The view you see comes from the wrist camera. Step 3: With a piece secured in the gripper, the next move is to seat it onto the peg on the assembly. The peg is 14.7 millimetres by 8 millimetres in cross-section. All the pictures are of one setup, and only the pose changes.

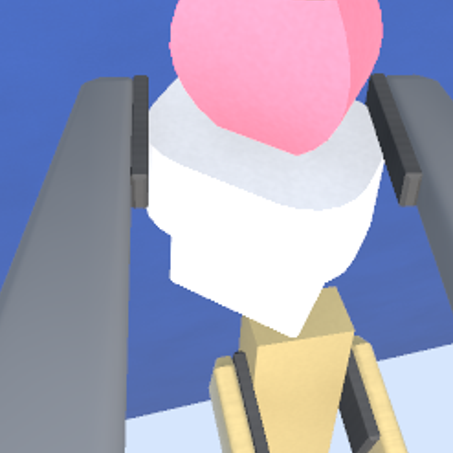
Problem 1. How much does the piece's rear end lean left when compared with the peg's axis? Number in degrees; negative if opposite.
-1
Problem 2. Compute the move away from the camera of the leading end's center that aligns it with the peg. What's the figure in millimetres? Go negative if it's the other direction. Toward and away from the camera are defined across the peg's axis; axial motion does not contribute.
+3
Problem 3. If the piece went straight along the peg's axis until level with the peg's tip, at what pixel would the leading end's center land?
(244, 320)
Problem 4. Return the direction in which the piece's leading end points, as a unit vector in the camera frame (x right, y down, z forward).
[0.00, 0.83, 0.56]

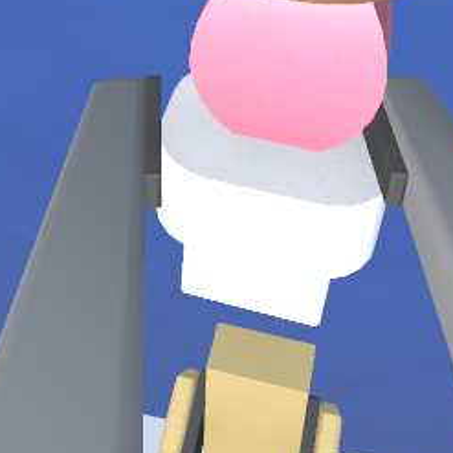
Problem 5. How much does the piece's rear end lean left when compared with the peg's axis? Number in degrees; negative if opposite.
-3
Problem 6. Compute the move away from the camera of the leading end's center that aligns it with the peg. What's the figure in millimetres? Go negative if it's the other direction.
-4
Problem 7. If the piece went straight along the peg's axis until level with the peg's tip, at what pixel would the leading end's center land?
(251, 328)
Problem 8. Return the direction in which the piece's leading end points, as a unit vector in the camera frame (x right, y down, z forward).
[-0.02, 0.81, 0.58]

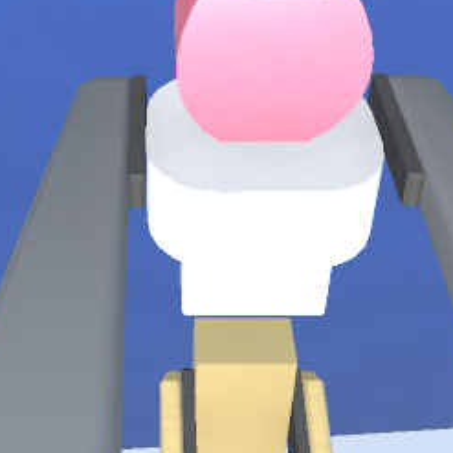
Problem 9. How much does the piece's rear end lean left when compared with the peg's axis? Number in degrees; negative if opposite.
0
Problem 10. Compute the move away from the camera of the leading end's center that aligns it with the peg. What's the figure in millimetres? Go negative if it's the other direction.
0
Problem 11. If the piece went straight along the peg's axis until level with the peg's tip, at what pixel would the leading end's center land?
(244, 340)
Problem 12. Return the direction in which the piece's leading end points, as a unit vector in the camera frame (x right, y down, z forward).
[0.01, 0.83, 0.55]

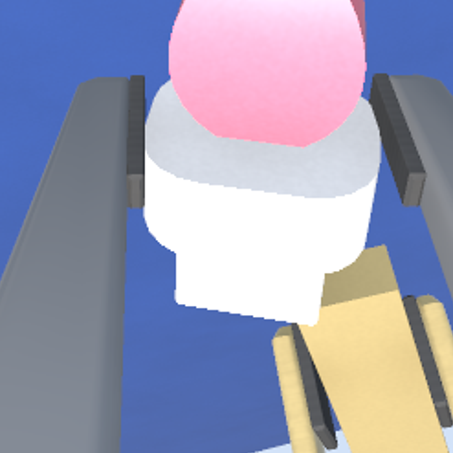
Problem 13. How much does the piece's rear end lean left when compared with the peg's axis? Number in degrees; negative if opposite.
-19
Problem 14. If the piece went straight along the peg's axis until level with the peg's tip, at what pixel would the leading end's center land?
(258, 298)
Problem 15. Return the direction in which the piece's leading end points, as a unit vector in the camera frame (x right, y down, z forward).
[0.01, 0.83, 0.55]
